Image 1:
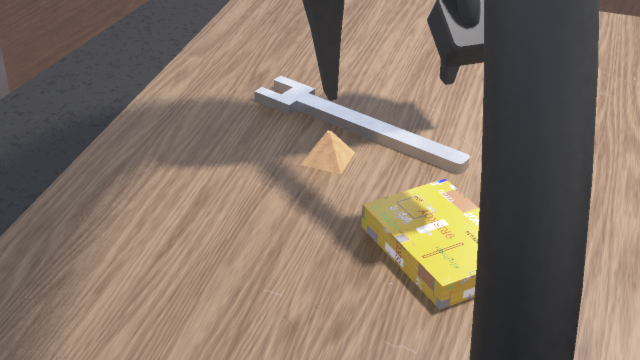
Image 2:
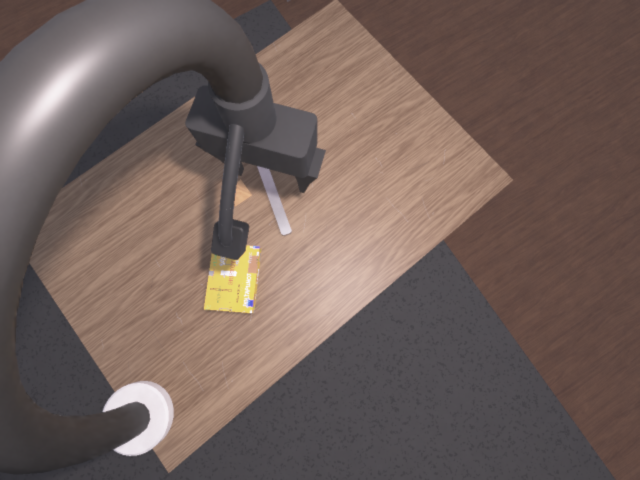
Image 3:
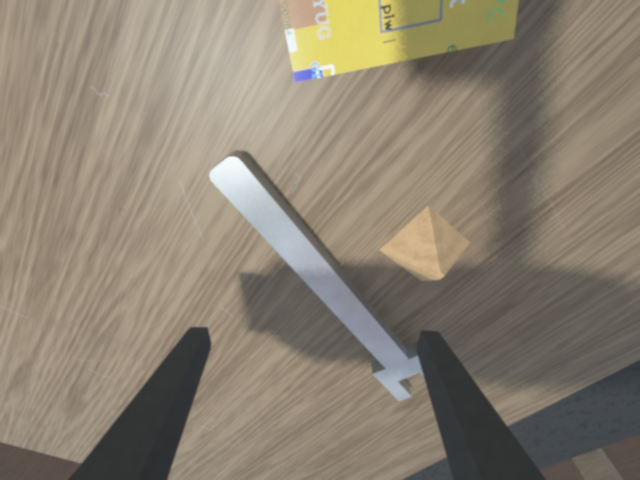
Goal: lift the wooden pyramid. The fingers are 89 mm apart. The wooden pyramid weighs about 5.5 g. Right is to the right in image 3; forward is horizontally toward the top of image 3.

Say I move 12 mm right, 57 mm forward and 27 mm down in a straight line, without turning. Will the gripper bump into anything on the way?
No
